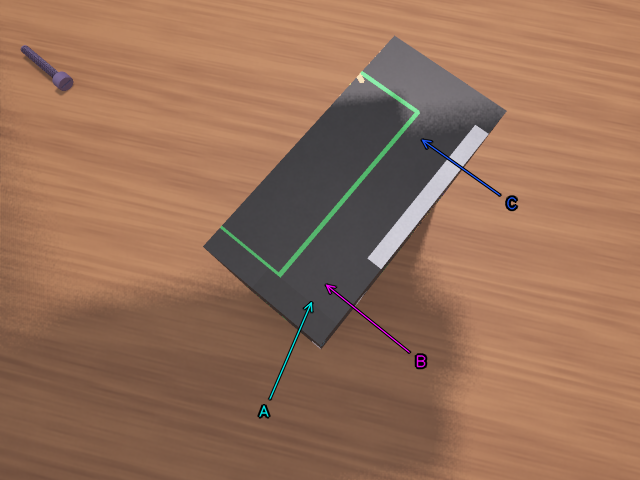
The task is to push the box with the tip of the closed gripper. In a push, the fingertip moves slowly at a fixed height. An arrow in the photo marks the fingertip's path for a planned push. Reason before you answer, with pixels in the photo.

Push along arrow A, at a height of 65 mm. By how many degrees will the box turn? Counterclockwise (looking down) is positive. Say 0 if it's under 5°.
Center of mass: [351, 219]
Path: [269, 398] to [311, 302]
Looking along the push, its line passes 1 mm left of the center of mass.
That leaves almost no lever to turn it.
Answer: 0
